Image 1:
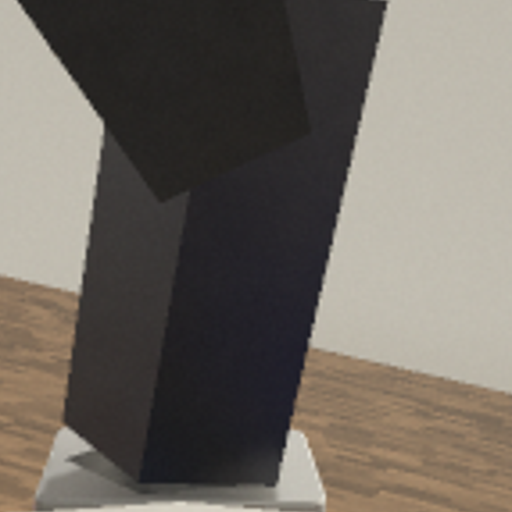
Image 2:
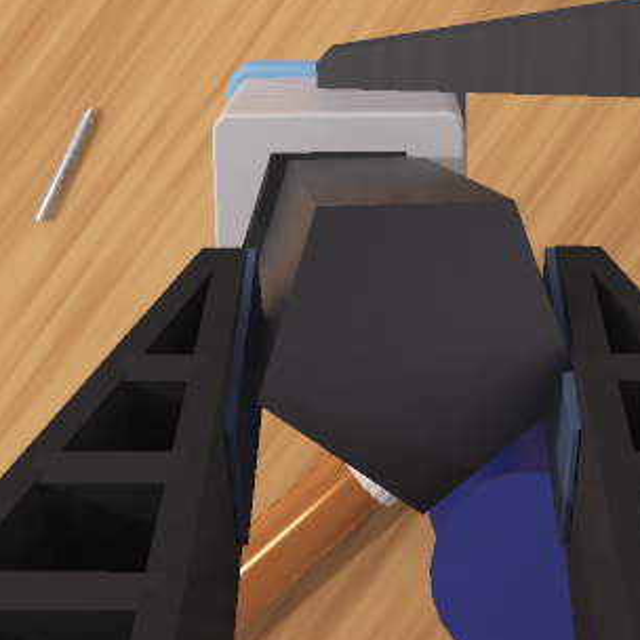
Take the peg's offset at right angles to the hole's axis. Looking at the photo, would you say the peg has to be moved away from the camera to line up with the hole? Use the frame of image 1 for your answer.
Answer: Yes
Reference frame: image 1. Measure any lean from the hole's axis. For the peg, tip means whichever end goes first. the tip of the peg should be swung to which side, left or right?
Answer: right
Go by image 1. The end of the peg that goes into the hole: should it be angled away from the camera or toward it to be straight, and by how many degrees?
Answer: Toward the camera, 7°
